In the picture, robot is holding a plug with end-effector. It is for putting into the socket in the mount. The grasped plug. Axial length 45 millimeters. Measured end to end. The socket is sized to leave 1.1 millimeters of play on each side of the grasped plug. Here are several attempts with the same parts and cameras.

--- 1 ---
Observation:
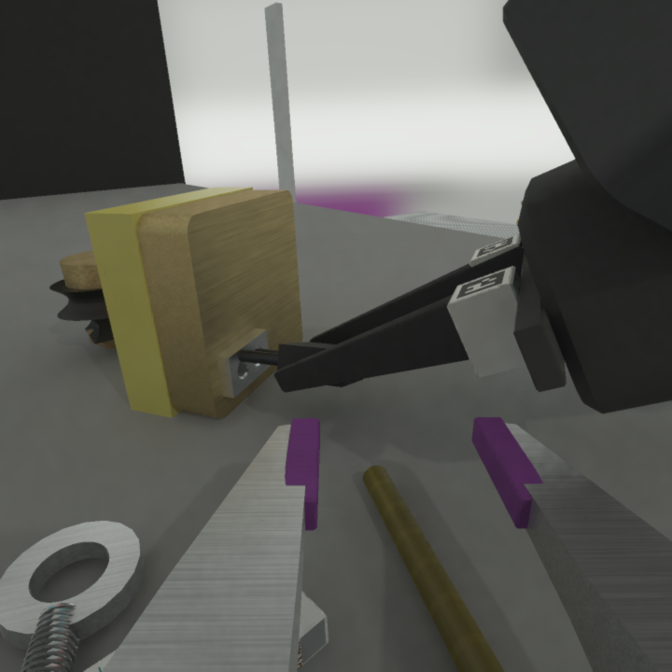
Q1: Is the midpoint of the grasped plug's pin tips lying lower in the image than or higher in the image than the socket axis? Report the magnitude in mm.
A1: 2.9 mm higher
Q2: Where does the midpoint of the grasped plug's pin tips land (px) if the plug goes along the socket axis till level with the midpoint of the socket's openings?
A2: [246, 354]

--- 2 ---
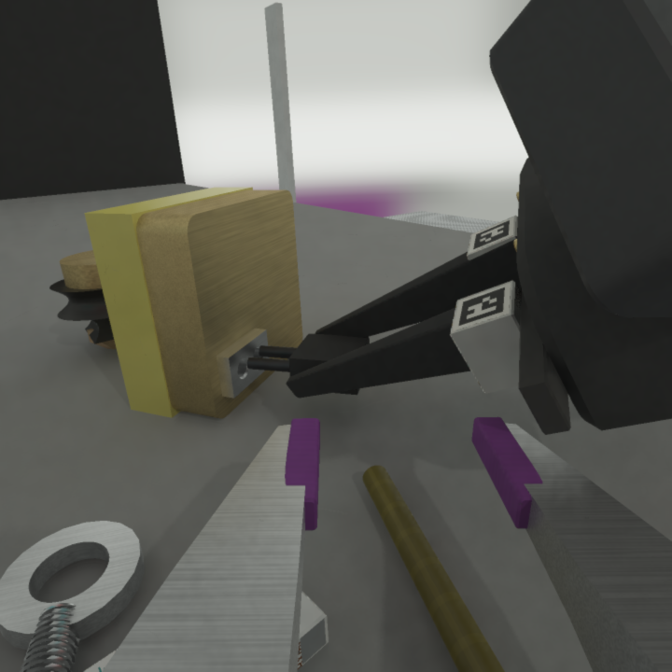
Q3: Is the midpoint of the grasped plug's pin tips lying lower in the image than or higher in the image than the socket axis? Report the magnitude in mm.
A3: 2.5 mm higher
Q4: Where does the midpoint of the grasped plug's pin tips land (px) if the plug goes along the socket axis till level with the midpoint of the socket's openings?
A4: [249, 356]

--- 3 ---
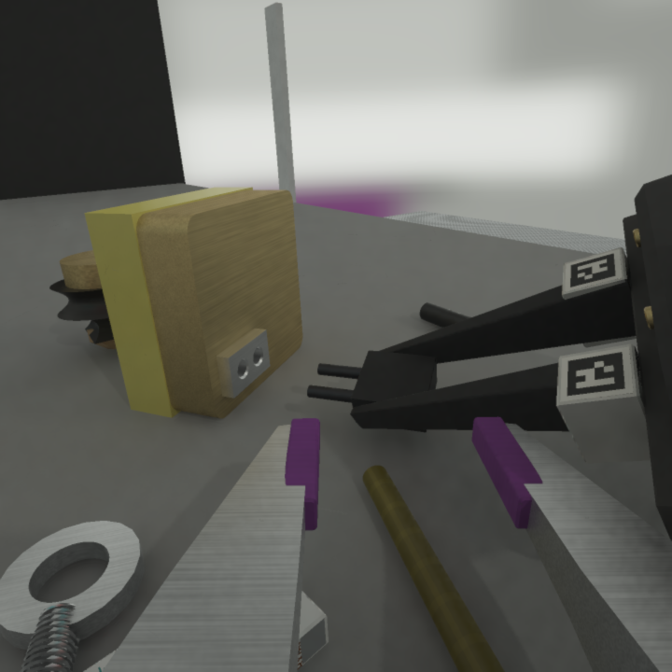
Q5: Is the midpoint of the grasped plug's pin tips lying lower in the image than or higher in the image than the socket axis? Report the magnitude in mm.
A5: 3.1 mm lower
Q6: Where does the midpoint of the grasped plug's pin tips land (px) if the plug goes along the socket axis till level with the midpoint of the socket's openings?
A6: [247, 369]

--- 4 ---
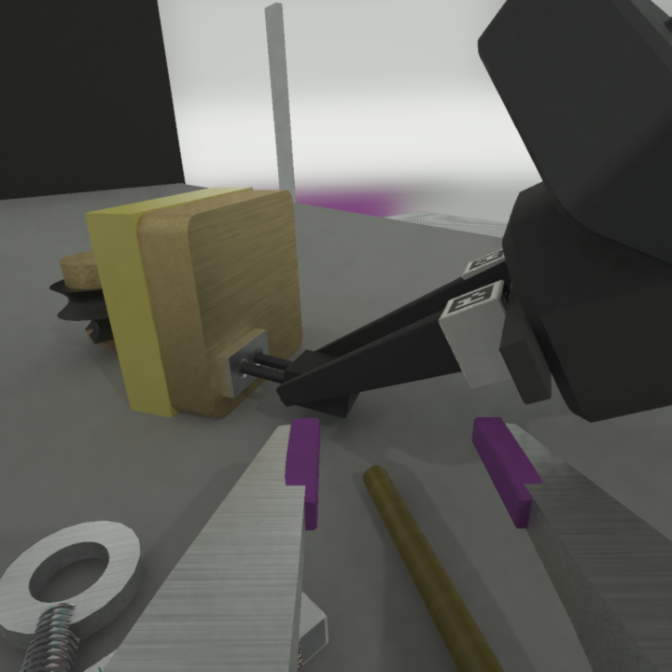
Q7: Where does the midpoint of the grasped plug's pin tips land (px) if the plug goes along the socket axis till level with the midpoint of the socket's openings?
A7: [247, 361]

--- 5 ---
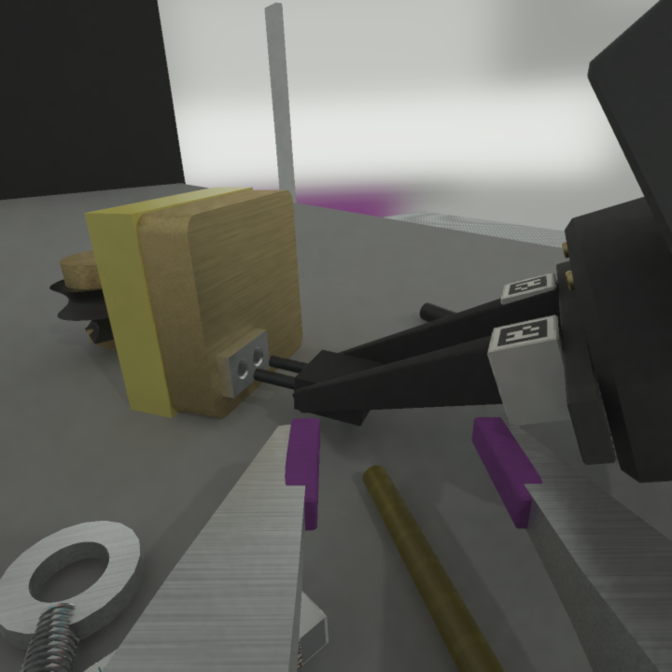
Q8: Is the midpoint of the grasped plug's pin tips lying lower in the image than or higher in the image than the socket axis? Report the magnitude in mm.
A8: 1.2 mm lower
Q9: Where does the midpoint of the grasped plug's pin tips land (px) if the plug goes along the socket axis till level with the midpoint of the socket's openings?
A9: [242, 364]

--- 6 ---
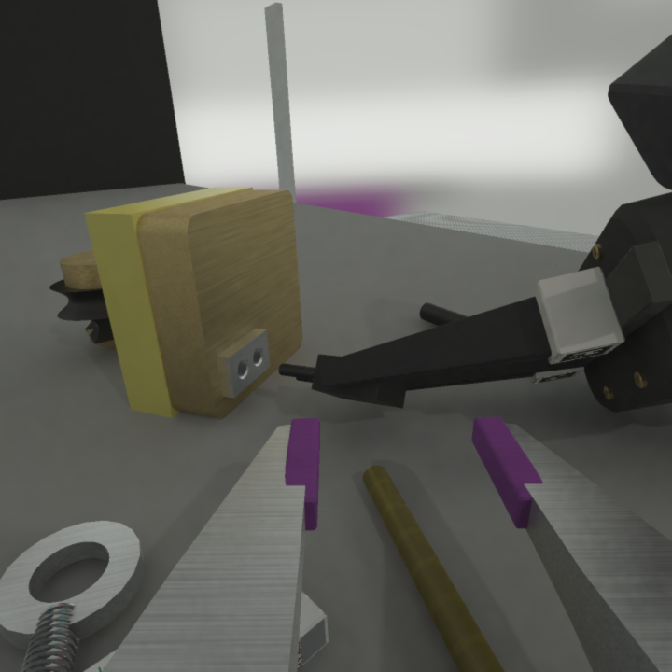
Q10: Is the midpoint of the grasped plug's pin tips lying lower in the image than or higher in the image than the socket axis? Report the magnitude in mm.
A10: 1.6 mm lower
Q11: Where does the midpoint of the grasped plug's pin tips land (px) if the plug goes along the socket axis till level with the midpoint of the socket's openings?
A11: [251, 366]

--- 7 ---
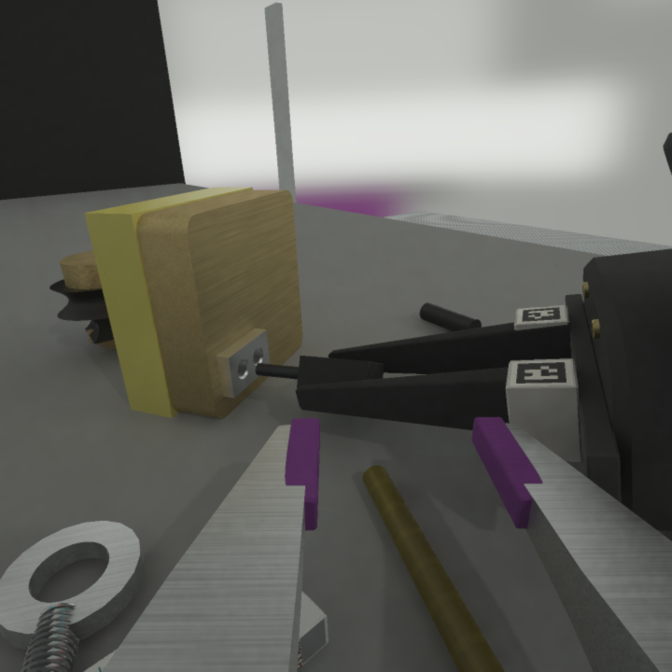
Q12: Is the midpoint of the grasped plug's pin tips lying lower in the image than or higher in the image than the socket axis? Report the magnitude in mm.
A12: 2.1 mm lower
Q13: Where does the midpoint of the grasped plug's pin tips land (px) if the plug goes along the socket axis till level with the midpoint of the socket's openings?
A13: [243, 366]

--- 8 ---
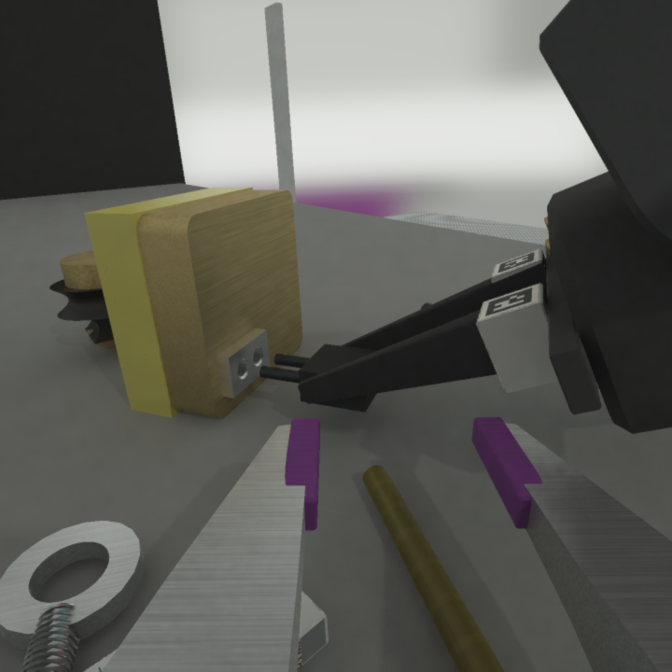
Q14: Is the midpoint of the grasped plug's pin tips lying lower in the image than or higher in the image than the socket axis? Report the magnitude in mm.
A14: 0.0 mm
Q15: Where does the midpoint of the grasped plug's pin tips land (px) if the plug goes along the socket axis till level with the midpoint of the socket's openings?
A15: [251, 362]
